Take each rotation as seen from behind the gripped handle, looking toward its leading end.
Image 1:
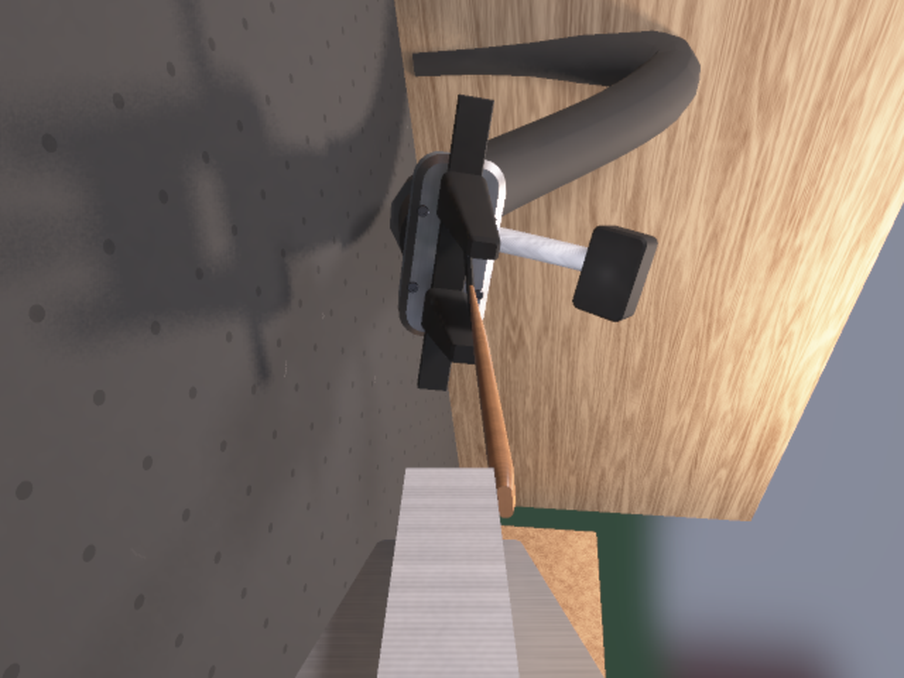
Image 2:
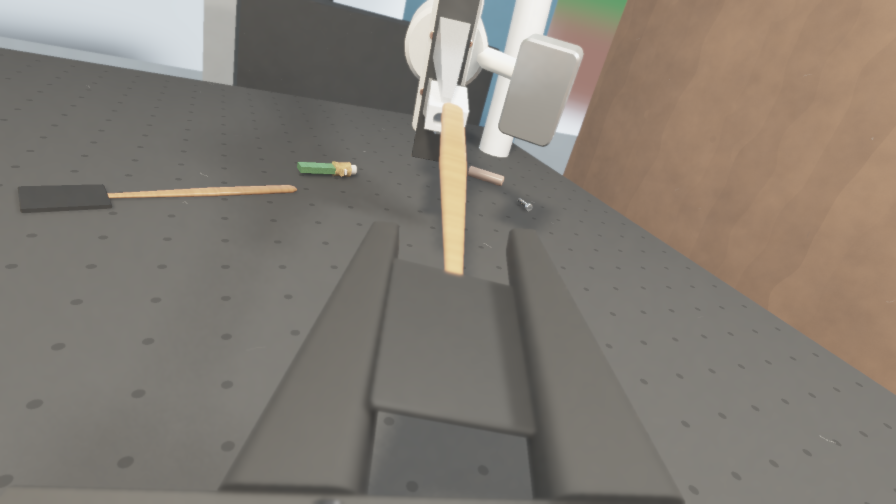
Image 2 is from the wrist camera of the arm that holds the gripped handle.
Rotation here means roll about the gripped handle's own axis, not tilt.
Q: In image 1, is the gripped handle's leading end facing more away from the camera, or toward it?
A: Toward
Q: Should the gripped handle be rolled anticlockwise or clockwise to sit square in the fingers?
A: Anticlockwise
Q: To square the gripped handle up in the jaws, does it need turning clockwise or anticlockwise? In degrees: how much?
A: 13.8 degrees anticlockwise
